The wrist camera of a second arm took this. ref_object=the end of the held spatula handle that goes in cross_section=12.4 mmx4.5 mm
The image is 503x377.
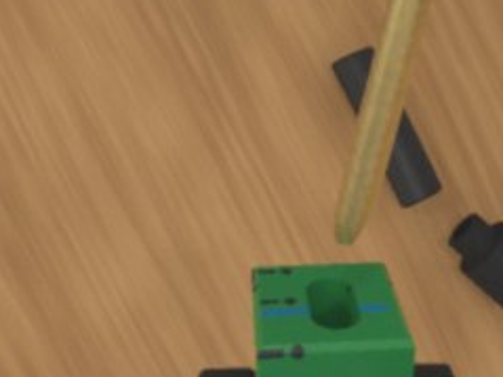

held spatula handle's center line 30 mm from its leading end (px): (398, 47)
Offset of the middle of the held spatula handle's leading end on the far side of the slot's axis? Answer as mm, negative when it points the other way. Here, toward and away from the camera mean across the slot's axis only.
-2.1
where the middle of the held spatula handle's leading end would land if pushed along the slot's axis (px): (345, 309)
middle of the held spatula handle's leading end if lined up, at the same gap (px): (334, 229)
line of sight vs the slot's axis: 58.6°
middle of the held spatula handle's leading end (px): (348, 236)
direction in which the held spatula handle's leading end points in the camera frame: [-0.20, 0.80, 0.57]
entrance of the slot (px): (332, 302)
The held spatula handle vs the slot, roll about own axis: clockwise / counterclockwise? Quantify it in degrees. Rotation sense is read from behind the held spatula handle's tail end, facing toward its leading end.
clockwise, 24.3°
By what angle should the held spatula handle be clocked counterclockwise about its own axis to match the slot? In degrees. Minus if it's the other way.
+24.3
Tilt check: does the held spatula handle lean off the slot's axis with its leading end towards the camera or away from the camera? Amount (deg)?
towards, 3.0°
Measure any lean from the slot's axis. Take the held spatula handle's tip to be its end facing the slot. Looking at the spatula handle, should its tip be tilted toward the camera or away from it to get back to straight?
away
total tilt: 12.5°
